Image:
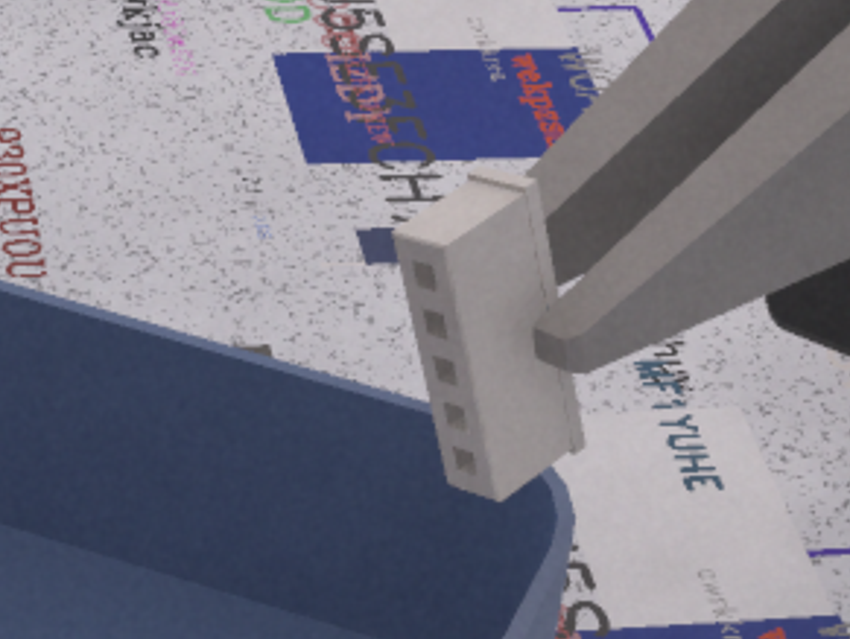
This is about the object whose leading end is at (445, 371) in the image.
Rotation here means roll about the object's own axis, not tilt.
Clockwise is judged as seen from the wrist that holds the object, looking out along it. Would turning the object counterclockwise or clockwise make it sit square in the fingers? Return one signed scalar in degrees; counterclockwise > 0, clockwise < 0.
7
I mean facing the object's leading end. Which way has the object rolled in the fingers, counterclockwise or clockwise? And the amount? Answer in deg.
7° counterclockwise
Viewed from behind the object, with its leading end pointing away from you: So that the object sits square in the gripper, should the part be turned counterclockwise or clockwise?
Counterclockwise
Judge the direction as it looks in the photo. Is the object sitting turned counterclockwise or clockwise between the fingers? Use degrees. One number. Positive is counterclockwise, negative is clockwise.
7
